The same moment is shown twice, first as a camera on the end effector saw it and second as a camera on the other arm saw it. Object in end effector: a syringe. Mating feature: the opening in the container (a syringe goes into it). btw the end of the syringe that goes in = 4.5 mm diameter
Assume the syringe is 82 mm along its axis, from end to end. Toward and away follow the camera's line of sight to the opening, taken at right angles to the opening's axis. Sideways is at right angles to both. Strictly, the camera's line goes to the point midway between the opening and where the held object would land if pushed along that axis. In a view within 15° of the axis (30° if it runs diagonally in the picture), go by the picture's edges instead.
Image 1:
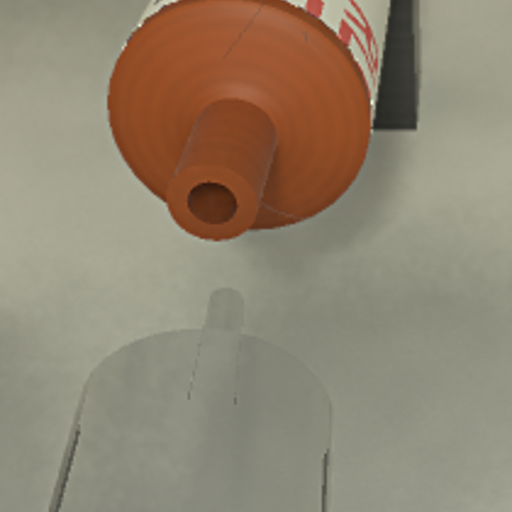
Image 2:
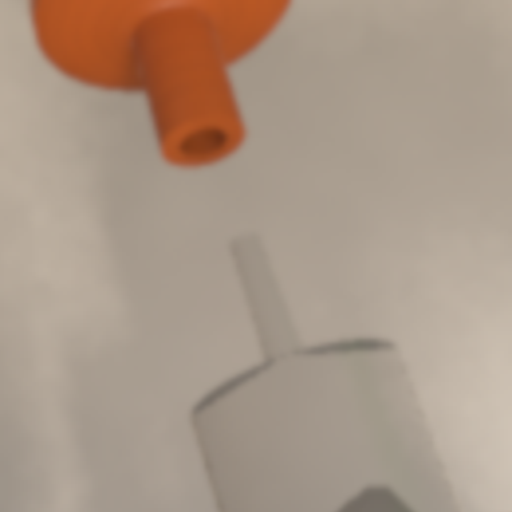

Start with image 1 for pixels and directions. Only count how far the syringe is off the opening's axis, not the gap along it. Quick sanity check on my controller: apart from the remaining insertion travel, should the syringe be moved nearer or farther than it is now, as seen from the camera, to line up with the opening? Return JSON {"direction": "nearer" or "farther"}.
{"direction": "nearer"}
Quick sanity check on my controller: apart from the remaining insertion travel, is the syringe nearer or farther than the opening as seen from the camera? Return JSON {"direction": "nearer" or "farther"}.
{"direction": "farther"}
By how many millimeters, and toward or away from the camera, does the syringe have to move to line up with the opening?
4.6 mm toward the camera.
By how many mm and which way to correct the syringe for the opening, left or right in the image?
4.5 mm left
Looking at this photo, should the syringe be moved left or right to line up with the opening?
It should be moved left.
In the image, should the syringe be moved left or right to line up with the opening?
Left
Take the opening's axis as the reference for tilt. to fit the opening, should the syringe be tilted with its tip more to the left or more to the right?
right
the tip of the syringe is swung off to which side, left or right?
left
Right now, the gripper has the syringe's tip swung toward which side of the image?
Left
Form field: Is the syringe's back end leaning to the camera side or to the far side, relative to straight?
The back end leans 3° to the far side.
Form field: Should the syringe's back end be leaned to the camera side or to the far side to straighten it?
The back end should be leaned 3° to the camera side.
